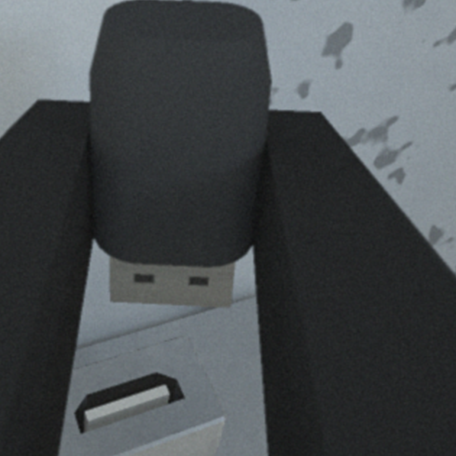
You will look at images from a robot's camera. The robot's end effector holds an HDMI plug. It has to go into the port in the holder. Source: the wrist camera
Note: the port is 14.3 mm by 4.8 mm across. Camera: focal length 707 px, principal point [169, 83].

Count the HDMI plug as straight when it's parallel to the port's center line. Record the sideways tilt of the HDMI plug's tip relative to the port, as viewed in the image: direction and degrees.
Right, 4°
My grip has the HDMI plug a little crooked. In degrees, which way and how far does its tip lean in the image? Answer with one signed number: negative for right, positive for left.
-4°
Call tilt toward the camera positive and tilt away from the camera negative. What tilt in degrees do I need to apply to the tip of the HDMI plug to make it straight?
-5°
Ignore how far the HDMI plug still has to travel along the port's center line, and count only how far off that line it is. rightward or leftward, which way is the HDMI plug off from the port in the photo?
rightward
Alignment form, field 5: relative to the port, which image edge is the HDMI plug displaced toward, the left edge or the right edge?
Right edge
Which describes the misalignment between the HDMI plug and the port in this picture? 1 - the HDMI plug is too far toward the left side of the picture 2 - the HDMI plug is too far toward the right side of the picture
2
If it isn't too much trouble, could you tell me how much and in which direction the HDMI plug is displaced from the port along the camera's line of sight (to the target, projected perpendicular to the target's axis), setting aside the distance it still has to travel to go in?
3.1 mm away from the camera
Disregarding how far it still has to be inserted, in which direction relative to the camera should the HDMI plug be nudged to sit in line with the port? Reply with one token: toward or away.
toward
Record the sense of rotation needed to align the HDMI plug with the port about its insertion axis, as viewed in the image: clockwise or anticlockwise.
anticlockwise
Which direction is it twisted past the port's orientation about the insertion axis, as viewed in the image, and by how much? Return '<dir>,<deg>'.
clockwise,25
